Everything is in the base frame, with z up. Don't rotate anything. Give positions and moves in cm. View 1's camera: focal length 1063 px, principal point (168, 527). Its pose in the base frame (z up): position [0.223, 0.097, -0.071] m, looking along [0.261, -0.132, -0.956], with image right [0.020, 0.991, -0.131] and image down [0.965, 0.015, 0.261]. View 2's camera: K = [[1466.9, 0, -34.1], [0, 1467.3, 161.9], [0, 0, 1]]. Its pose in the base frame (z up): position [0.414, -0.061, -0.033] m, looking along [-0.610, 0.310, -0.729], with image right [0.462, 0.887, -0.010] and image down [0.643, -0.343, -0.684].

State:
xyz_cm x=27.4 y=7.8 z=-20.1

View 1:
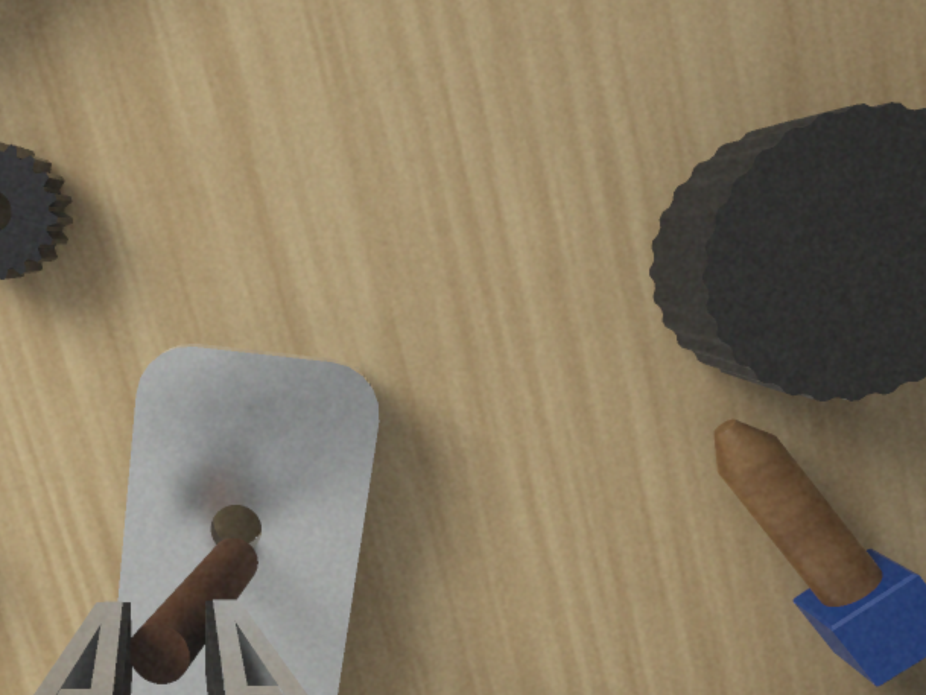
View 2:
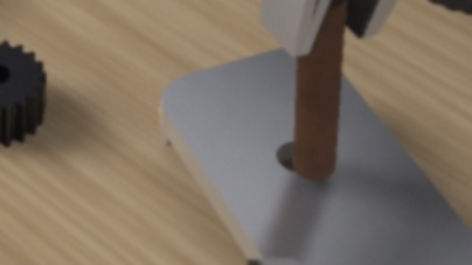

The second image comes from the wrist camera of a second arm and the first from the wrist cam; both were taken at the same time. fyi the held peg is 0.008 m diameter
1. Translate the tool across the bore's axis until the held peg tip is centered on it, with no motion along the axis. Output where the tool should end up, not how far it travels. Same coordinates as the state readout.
x=26.9 y=7.8 z=-20.1
